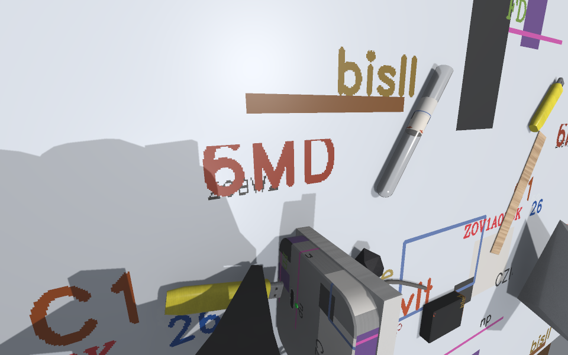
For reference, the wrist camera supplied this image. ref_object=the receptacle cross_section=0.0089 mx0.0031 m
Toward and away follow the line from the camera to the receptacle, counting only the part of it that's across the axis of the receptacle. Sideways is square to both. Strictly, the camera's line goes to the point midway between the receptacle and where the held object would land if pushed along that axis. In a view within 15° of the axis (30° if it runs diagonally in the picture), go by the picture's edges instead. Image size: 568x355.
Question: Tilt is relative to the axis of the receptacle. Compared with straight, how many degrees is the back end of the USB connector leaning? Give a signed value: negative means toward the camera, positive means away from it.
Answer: -4°
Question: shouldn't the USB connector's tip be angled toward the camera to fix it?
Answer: yes
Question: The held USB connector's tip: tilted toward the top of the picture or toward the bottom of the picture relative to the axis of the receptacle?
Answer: down
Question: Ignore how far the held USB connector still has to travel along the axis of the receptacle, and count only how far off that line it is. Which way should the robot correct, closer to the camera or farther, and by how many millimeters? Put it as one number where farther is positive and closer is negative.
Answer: -6.2 mm
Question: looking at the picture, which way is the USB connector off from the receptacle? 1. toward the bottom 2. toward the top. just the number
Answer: 2
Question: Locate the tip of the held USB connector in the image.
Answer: [281, 289]
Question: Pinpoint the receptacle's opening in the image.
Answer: [292, 298]
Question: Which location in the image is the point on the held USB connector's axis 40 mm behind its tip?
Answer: [188, 300]
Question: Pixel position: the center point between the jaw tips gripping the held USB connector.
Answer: [257, 287]
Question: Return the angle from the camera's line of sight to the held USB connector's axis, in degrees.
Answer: 65°
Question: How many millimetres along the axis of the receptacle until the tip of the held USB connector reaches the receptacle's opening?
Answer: 1.5 mm
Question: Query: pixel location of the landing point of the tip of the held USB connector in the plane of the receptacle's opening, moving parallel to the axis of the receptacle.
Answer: [284, 288]
